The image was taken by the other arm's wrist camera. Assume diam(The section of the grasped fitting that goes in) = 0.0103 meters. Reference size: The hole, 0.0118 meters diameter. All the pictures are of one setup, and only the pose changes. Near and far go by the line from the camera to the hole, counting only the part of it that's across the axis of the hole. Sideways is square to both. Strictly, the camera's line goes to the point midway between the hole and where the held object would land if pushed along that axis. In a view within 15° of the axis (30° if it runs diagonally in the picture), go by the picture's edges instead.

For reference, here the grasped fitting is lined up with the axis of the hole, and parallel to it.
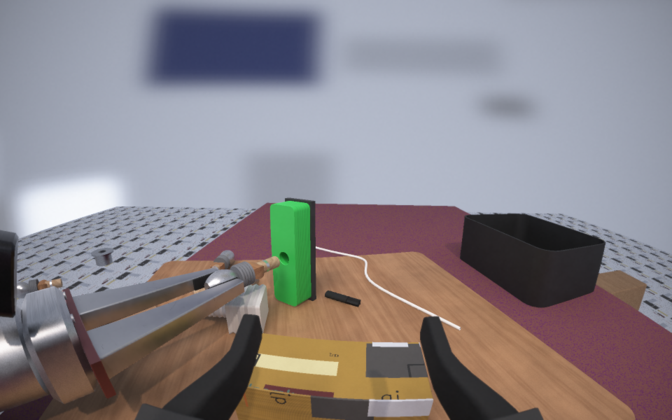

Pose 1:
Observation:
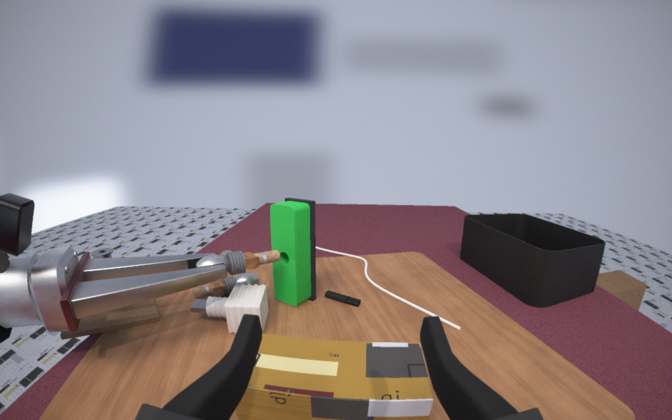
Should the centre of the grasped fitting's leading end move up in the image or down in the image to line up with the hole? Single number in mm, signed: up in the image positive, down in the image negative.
-4.5

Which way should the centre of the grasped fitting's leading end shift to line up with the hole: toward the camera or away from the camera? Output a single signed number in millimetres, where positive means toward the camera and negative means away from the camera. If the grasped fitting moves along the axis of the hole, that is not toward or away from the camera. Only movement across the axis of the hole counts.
-2.5
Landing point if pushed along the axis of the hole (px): (283, 253)

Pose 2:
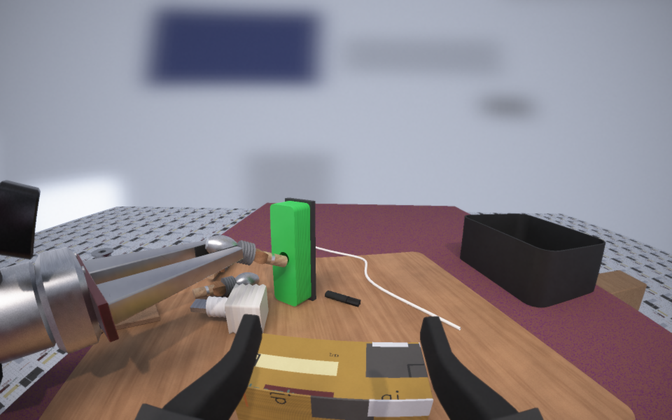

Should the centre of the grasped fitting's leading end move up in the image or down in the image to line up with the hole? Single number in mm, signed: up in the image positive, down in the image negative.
3.1

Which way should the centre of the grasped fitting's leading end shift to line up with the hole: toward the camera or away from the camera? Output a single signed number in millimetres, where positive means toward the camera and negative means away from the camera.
-2.1
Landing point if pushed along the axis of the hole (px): (286, 260)

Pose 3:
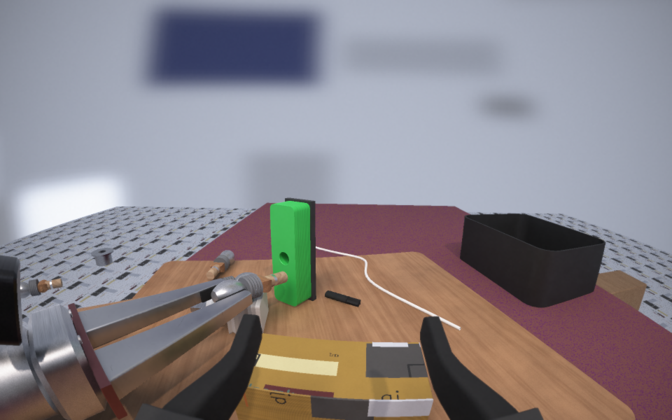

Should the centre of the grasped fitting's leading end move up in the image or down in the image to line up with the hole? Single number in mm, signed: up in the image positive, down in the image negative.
15.1

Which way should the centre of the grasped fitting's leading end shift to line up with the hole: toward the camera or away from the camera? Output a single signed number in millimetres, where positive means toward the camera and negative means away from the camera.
-1.4
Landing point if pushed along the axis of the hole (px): (291, 273)

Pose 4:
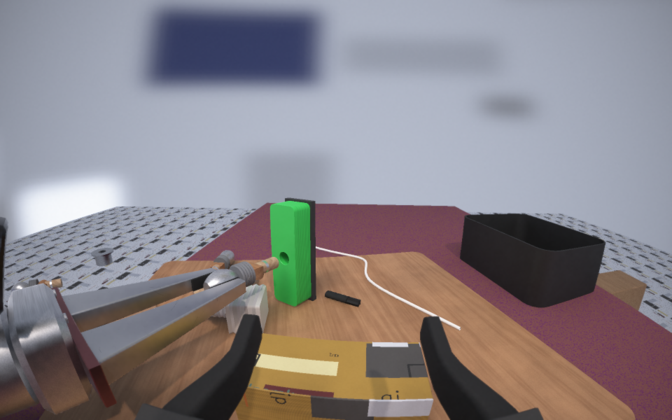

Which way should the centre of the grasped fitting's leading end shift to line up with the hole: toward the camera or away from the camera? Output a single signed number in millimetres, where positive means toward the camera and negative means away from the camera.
-4.9
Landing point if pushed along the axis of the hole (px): (287, 257)

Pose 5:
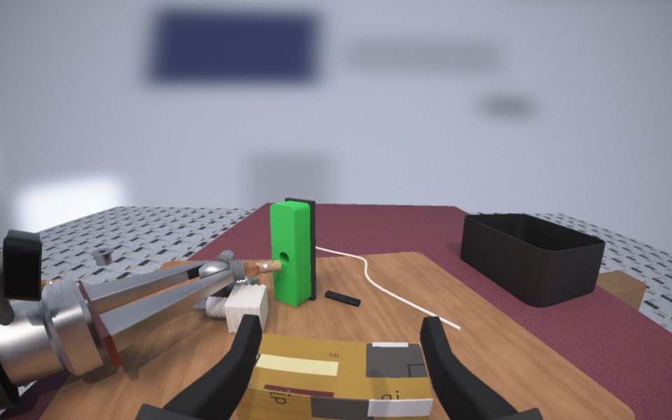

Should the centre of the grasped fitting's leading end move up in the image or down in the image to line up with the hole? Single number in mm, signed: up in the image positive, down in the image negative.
4.6

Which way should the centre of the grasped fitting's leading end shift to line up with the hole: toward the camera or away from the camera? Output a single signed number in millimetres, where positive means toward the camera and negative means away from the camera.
2.4
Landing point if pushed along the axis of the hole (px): (284, 263)
